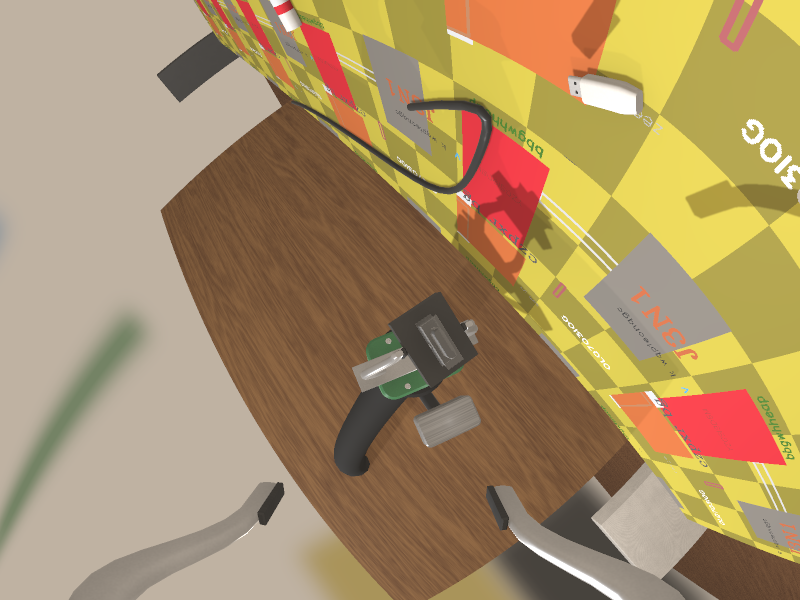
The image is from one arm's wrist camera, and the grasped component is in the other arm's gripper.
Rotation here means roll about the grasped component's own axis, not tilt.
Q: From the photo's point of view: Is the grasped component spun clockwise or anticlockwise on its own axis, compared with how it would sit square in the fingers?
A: anticlockwise
